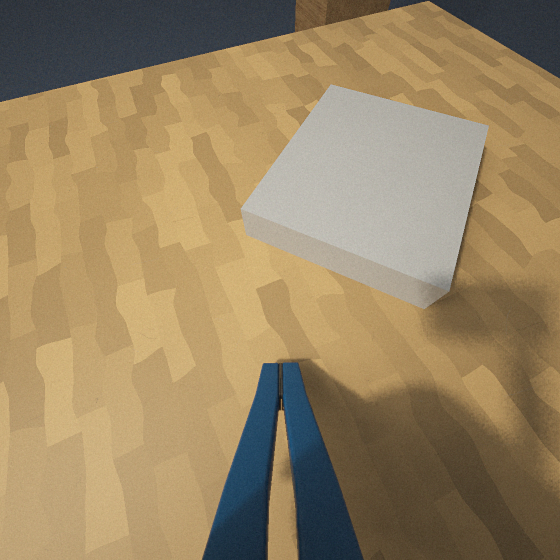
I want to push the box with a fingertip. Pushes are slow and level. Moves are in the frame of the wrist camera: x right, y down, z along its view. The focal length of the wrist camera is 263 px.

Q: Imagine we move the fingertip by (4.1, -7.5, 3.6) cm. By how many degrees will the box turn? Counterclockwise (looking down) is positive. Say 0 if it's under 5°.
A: 0

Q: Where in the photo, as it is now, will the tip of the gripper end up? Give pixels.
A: (343, 235)

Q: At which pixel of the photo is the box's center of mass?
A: (370, 179)

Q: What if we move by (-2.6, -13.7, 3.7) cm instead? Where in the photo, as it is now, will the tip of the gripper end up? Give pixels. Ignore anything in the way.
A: (241, 140)

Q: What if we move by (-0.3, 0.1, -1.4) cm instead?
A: (273, 383)

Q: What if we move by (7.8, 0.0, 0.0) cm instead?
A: (432, 370)

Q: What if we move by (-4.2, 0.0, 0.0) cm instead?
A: (198, 370)
